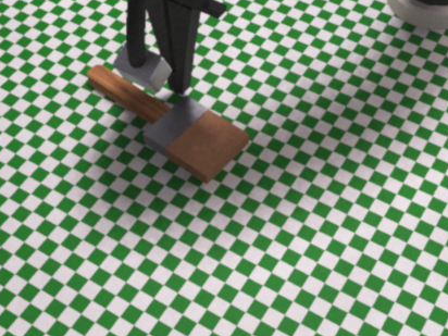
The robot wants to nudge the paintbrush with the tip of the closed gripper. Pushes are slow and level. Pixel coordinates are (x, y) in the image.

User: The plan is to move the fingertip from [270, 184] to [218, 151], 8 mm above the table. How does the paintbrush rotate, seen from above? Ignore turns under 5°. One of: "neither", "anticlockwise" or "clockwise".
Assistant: neither
